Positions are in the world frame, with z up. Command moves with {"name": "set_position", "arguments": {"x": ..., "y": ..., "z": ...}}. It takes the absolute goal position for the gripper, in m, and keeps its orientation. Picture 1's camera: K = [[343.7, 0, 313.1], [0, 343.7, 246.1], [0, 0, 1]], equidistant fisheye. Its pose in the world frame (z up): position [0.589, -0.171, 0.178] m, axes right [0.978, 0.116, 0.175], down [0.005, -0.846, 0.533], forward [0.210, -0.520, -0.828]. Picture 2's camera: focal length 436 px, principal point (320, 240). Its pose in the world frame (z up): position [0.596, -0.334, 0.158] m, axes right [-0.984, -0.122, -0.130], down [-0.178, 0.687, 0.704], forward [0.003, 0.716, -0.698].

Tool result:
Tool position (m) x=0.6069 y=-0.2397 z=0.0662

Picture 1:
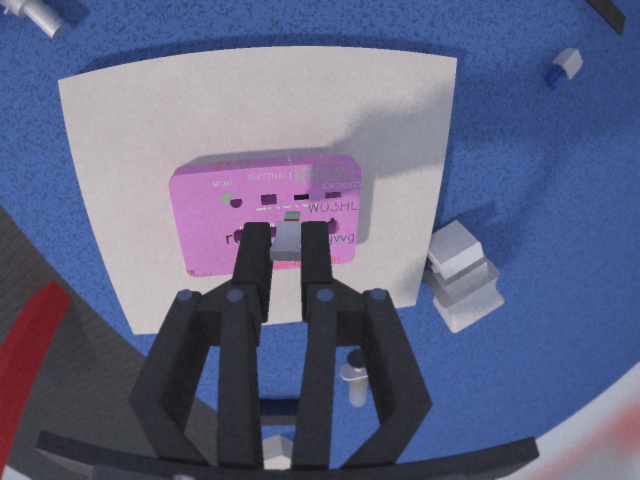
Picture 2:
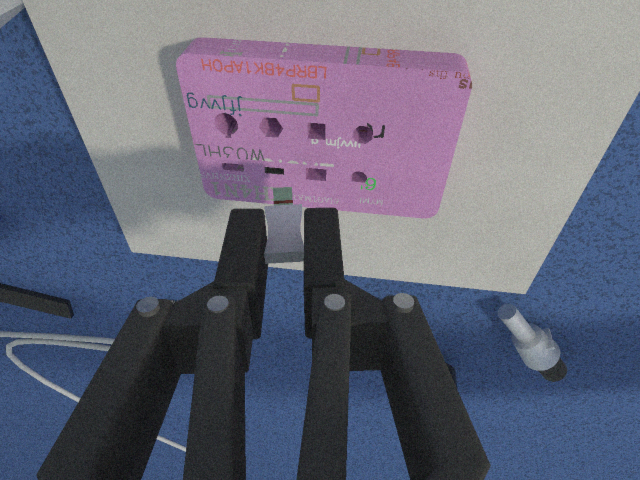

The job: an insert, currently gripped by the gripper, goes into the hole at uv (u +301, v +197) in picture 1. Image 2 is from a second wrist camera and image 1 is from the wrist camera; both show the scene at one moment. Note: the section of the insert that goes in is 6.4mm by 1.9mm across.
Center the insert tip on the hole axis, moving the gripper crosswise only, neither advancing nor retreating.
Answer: {"name": "set_position", "arguments": {"x": 0.6122, "y": -0.2374, "z": 0.0662}}
